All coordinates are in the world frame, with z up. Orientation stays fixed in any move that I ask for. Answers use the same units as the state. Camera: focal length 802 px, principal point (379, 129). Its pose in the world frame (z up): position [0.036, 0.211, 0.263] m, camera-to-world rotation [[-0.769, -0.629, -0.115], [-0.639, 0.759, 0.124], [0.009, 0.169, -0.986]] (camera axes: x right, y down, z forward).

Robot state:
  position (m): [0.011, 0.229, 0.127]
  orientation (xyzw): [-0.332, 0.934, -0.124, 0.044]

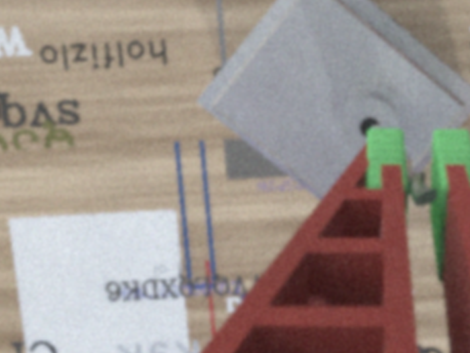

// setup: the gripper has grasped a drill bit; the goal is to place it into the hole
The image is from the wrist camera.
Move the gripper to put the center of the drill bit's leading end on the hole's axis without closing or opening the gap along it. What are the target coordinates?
[0.013, 0.230, 0.127]
